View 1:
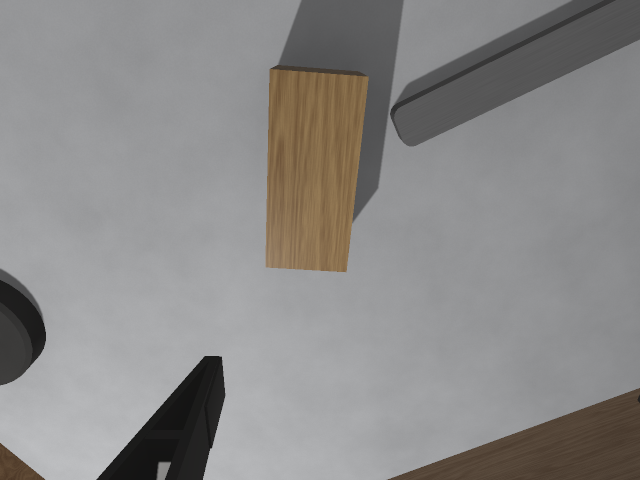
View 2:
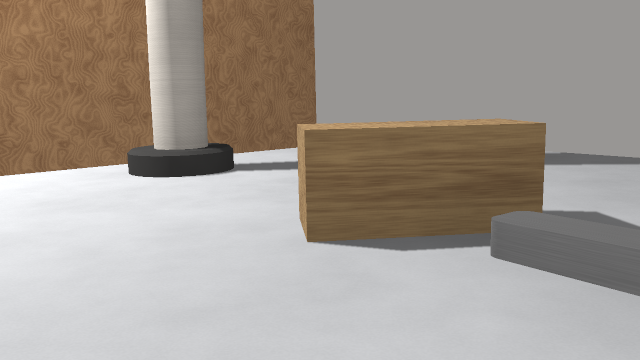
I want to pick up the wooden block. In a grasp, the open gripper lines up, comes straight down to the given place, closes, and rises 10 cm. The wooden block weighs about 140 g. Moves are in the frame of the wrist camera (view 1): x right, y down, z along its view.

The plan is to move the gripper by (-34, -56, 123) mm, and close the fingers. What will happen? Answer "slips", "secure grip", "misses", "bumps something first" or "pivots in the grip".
secure grip
